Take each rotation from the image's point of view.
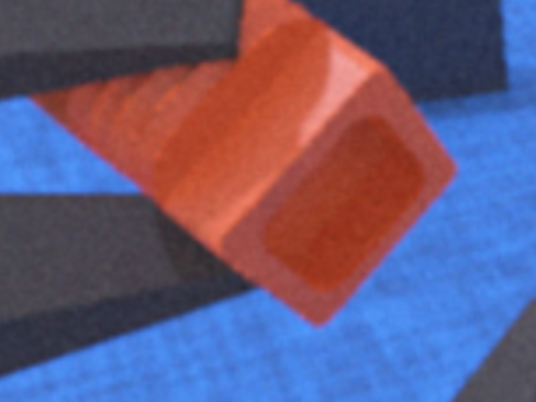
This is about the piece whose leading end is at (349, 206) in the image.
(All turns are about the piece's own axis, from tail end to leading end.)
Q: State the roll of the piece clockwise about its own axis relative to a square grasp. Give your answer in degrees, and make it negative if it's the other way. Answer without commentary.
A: -8.9
